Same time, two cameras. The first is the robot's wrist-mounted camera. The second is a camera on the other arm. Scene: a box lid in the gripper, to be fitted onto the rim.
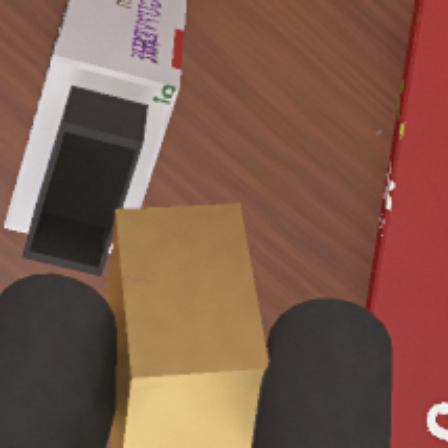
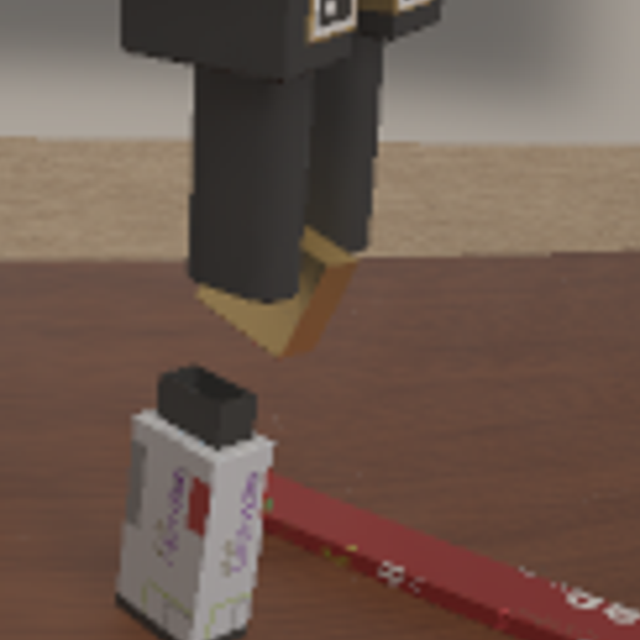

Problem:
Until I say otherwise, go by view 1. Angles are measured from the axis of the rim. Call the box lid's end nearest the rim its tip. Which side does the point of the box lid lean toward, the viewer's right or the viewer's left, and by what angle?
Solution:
The viewer's left, 11°
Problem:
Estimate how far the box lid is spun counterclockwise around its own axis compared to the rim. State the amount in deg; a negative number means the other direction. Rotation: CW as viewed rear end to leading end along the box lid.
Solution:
12
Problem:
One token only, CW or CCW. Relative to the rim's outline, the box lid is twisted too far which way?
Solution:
CCW
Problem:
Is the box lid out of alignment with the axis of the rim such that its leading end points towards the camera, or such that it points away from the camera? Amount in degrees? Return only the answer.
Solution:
18° towards
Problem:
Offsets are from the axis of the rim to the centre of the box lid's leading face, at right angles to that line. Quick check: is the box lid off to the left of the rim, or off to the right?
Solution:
It's off to the right.
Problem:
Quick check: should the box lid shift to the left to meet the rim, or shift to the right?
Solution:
It should shift to the left.
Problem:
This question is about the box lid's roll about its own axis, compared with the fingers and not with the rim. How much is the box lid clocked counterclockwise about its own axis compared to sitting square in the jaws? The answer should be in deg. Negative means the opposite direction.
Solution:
-6
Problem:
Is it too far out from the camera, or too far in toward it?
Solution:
Too far out from the camera, 1.6 mm.
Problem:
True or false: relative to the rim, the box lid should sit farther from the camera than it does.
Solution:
False
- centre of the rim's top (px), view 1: [82, 200]
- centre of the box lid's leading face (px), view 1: [169, 271]
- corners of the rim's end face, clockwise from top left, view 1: [62, 121], [143, 142], [101, 276], [21, 257]
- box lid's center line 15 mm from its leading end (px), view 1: [183, 383]
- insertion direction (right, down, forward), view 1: [-0.07, -0.34, 0.94]
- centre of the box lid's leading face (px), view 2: [253, 325]
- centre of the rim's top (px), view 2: [208, 384]
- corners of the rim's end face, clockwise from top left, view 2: [159, 373], [195, 363], [258, 395], [221, 406]
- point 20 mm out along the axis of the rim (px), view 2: [217, 291]
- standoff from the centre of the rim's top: 10.7 mm
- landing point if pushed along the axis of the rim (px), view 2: [248, 372]
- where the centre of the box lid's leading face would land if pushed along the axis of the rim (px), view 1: [172, 222]
